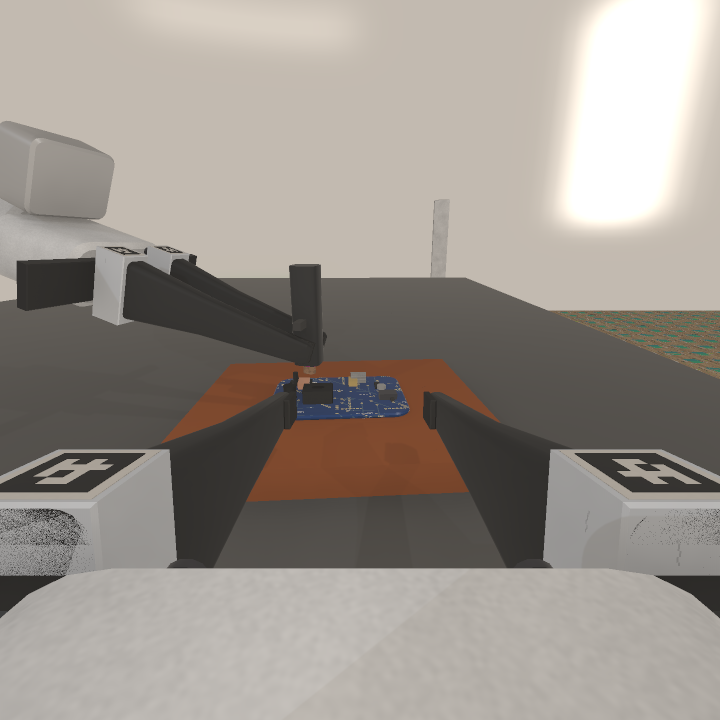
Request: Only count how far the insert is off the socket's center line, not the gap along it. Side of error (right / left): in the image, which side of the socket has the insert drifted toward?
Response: Left

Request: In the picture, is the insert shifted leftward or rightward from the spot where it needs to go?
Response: It's shifted leftward.

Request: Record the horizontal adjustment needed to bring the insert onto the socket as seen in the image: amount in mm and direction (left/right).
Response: 4 mm right
